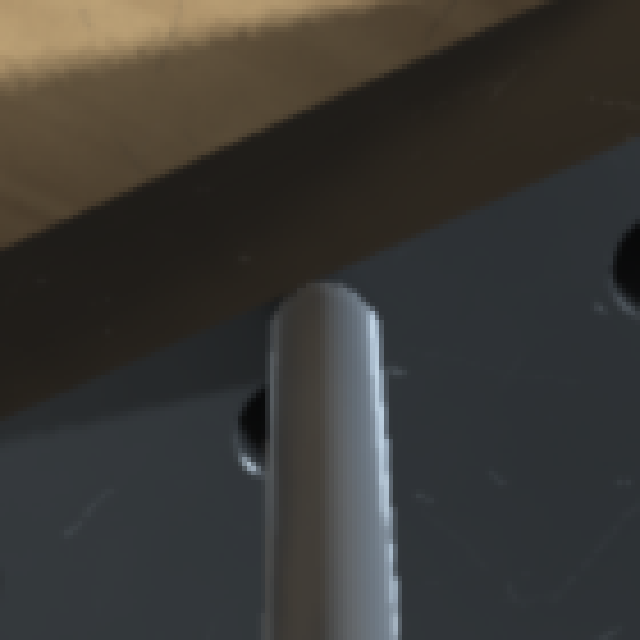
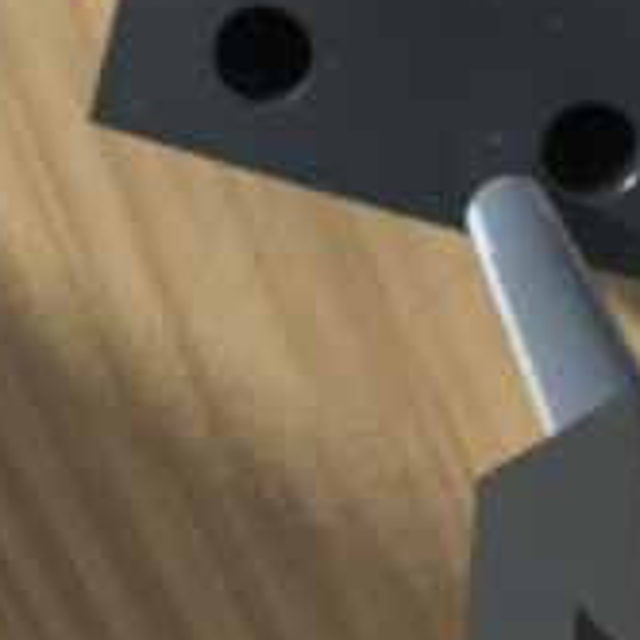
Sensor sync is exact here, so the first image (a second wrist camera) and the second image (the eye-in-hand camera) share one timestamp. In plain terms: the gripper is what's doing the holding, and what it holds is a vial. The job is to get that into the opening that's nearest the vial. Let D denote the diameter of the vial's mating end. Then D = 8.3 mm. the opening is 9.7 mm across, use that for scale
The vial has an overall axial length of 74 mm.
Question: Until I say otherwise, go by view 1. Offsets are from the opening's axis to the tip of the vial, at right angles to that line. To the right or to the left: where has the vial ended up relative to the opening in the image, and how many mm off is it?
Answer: To the right, 4.0 mm

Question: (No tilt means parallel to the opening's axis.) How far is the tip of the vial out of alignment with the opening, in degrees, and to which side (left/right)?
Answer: 7 degrees, right

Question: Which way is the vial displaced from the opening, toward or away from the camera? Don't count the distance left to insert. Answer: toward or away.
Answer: toward

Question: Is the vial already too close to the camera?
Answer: Yes

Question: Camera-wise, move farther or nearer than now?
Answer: Farther

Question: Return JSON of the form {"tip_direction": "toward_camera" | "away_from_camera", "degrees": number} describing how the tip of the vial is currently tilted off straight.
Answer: {"tip_direction": "toward_camera", "degrees": 3}

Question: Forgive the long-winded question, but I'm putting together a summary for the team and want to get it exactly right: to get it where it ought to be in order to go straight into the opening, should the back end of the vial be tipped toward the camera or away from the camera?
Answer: Toward
